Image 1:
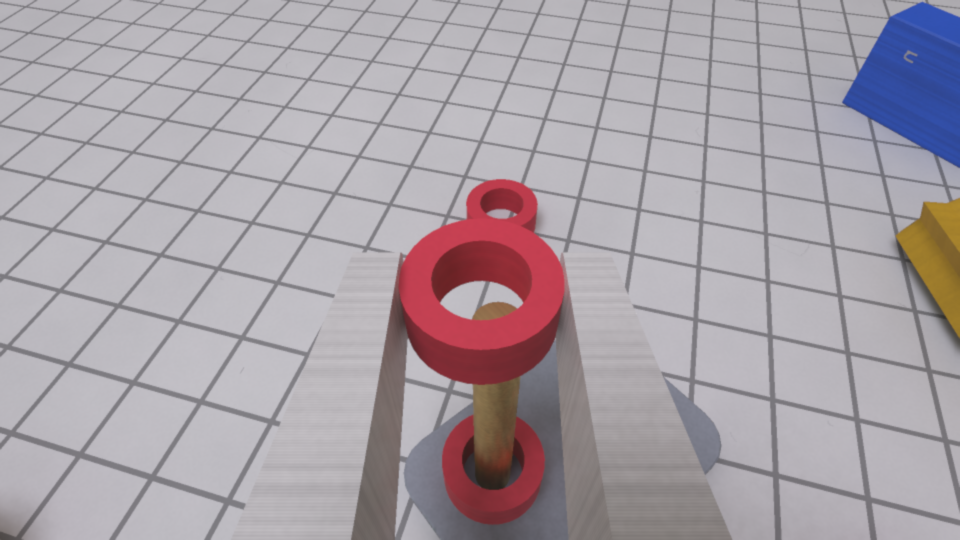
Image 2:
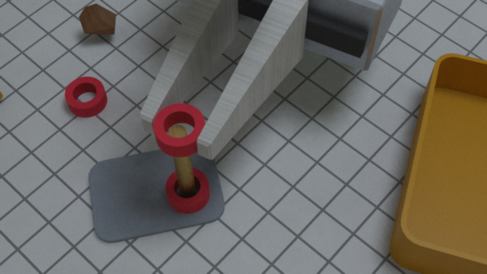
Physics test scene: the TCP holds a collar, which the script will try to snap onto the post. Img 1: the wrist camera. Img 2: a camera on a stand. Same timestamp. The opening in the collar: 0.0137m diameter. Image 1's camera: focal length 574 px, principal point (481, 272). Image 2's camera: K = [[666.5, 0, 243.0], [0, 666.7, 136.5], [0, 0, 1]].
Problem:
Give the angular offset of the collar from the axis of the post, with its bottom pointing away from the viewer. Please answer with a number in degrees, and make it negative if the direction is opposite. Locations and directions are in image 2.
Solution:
0

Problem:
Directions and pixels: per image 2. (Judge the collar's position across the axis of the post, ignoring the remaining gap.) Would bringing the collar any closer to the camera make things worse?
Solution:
Yes

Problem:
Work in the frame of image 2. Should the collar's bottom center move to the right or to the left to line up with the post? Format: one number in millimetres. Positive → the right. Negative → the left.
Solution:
-1

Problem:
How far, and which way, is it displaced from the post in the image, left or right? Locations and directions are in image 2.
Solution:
1 mm right
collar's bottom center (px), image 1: (481, 317)
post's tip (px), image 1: (498, 323)
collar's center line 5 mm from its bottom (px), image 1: (481, 297)
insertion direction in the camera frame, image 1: [0.00, 0.63, 0.78]
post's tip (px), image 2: (177, 132)
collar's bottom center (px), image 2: (181, 135)
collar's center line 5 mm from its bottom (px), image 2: (180, 129)
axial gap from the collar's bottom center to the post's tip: 0 mm
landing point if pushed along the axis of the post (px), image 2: (181, 136)
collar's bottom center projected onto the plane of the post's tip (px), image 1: (481, 318)

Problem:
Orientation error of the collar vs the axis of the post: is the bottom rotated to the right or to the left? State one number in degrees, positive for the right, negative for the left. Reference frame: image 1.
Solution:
0

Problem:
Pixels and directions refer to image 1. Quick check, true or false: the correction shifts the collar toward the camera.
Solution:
True

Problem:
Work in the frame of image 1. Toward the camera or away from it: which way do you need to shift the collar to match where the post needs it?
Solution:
Toward
